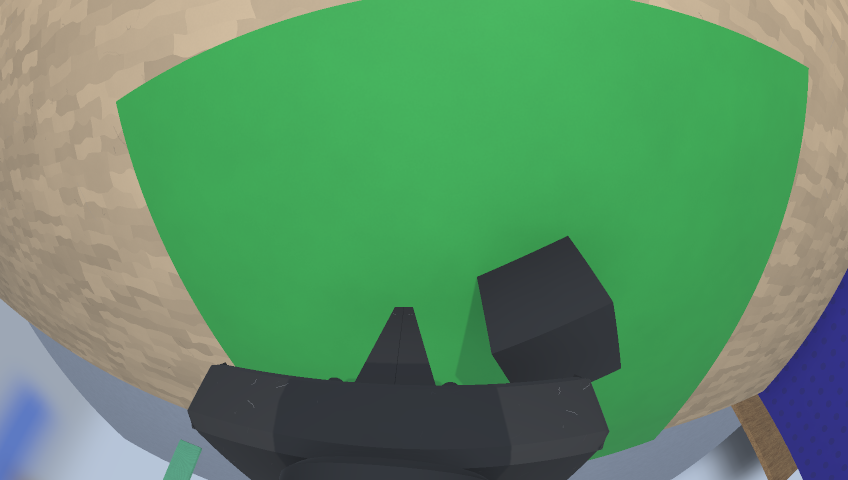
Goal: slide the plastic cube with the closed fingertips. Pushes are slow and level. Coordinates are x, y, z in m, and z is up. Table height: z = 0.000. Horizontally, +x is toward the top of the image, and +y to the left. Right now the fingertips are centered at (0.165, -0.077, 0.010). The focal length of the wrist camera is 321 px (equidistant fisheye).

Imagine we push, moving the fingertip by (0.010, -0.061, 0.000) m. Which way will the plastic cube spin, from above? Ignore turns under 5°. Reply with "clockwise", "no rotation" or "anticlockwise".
clockwise

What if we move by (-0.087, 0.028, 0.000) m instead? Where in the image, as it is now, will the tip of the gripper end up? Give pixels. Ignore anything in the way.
(366, 409)

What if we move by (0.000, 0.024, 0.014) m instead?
(346, 336)

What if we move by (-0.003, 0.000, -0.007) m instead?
(405, 310)
